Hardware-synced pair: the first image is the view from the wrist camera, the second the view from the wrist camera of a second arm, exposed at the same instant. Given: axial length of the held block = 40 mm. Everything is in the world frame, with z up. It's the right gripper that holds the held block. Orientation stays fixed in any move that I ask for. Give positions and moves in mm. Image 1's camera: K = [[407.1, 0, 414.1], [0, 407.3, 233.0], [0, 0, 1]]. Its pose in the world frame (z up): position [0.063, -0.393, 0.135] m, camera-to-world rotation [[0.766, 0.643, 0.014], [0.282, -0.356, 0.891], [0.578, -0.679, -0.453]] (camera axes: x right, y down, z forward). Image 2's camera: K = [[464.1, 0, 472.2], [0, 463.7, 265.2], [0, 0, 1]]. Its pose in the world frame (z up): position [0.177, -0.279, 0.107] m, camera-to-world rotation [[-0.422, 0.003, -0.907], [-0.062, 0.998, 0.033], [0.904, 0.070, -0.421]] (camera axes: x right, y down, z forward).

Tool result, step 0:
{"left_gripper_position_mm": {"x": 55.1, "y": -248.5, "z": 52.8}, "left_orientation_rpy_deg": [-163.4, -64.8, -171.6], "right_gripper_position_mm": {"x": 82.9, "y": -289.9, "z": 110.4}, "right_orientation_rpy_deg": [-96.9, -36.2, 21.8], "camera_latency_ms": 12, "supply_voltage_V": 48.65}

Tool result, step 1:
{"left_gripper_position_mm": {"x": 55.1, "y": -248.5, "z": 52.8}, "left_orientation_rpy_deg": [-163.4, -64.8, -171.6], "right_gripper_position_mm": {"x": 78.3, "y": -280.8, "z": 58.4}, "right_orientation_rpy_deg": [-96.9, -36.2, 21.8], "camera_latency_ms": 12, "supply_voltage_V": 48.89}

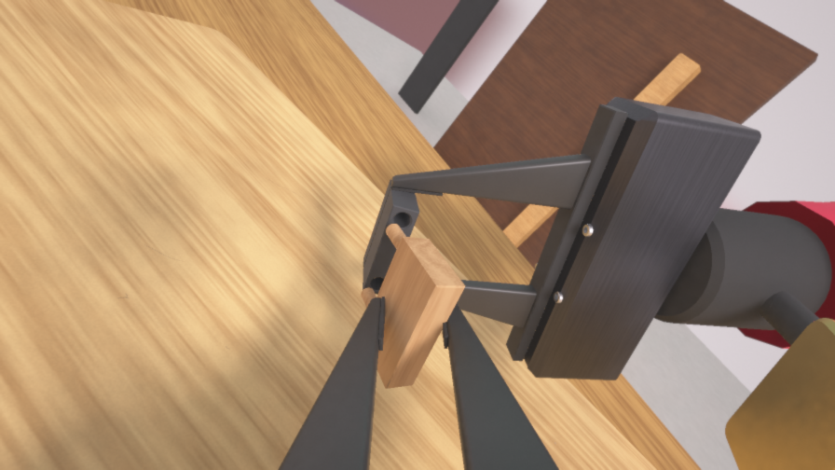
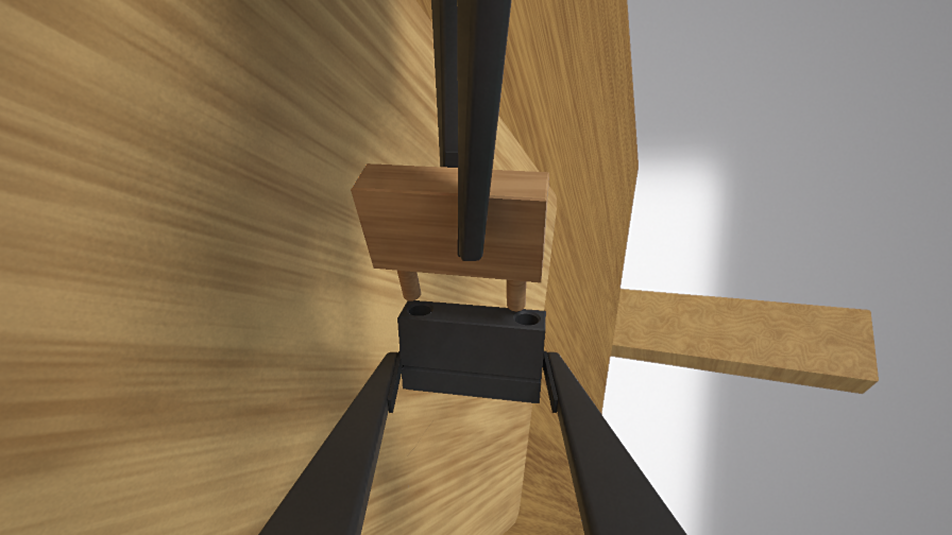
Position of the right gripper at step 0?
{"x": 82.9, "y": -289.9, "z": 110.4}
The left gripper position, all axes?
{"x": 55.1, "y": -248.5, "z": 52.8}
